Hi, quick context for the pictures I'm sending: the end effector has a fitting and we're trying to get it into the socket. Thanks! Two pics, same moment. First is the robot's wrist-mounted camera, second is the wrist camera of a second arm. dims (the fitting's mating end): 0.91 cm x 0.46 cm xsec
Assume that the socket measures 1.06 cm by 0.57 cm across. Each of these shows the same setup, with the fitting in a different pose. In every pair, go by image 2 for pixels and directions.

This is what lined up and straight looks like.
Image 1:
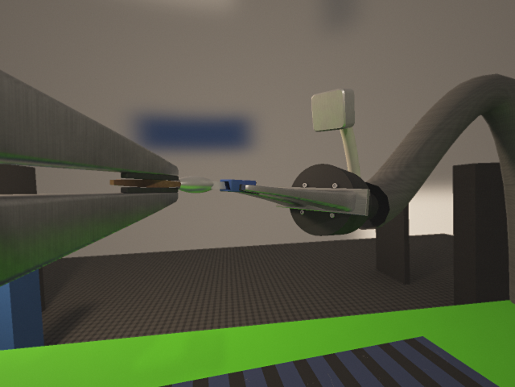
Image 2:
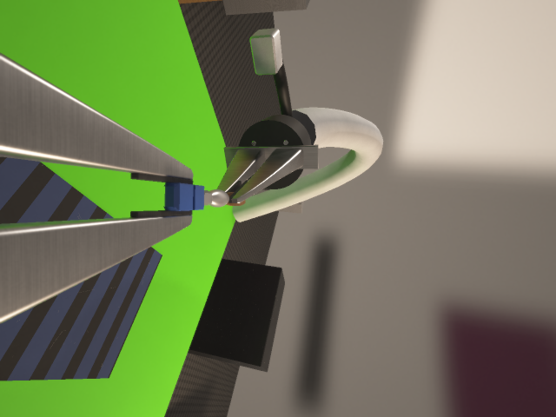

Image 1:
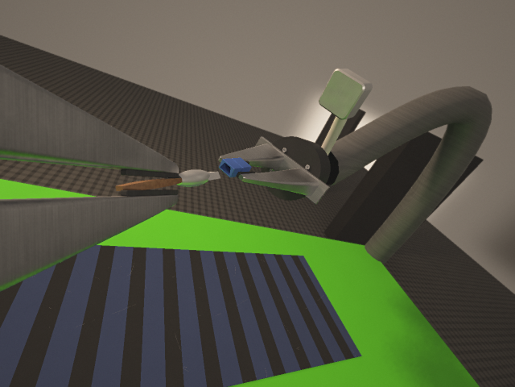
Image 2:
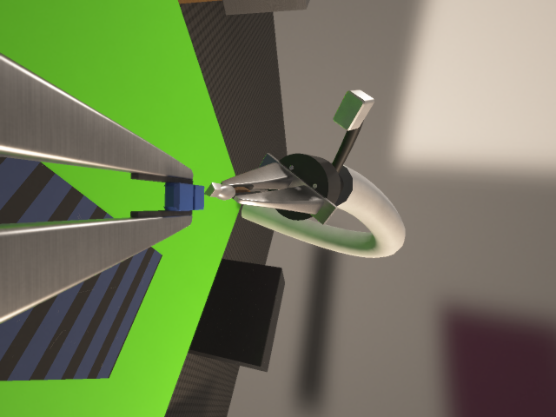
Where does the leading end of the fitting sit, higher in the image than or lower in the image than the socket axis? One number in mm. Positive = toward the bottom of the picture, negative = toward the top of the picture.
-4
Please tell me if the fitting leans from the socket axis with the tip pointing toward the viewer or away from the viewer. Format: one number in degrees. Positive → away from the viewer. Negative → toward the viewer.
0.0
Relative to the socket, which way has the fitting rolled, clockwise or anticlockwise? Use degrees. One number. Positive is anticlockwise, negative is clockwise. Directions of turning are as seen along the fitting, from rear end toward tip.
37.1
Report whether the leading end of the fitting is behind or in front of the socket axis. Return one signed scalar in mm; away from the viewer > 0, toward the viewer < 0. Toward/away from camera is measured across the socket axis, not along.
1
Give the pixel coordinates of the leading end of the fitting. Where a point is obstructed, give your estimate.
(210, 190)
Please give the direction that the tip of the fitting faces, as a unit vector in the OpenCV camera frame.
[-0.26, 0.04, -0.96]

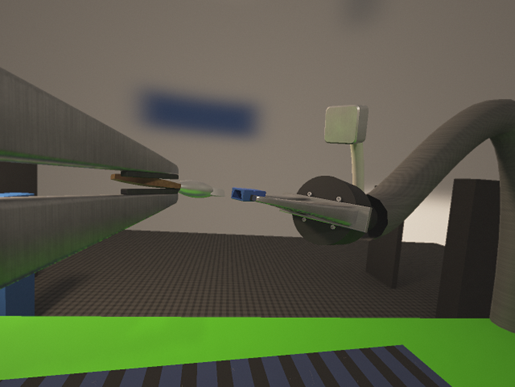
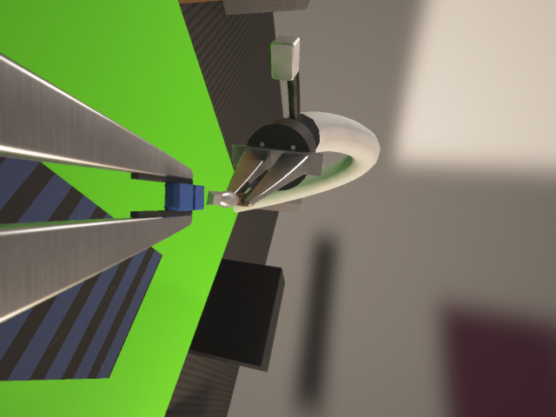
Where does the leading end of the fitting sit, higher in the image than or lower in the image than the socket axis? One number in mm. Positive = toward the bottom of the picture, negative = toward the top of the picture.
0
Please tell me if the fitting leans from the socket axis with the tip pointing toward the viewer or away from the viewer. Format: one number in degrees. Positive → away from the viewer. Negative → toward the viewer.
4.5
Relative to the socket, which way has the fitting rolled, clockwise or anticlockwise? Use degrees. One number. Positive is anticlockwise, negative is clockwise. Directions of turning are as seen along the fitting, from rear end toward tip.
9.8
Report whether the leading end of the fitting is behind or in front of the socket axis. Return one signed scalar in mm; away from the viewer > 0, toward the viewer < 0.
0
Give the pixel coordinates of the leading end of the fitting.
(210, 198)
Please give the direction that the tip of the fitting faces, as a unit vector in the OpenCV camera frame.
[-0.34, 0.03, -0.94]
